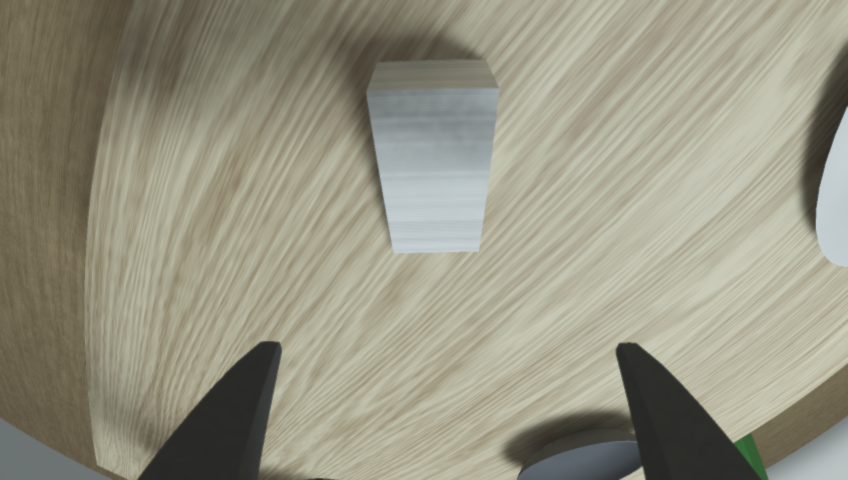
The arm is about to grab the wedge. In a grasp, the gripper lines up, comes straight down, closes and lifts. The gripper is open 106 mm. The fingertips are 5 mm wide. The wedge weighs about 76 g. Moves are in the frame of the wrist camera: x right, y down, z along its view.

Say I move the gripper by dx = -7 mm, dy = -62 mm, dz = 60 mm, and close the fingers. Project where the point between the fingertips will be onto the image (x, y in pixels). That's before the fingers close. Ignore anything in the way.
(428, 172)

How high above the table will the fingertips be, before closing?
9 mm

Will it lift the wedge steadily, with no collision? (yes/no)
yes

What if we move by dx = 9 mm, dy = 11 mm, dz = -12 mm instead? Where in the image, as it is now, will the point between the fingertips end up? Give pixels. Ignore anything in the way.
(486, 398)

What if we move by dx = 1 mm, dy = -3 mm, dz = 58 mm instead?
(447, 310)

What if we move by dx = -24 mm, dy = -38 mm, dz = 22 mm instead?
(379, 226)

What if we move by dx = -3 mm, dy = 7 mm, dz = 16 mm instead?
(442, 359)
